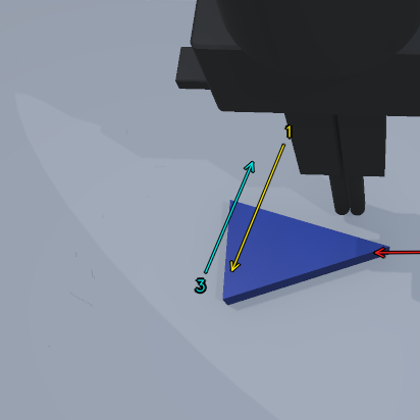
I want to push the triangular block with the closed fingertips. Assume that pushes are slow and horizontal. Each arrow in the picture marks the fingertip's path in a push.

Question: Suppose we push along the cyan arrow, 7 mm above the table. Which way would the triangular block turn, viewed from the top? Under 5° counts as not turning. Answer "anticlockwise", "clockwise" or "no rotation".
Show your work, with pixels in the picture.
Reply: The push goes from [205, 272] to [252, 162].
In the picture, it goes mostly up.
The center of mass is at [282, 251].
The push's line passes left of the center of mass.
Pushing up, left of the center of mass, turns it clockwise.
Answer: clockwise
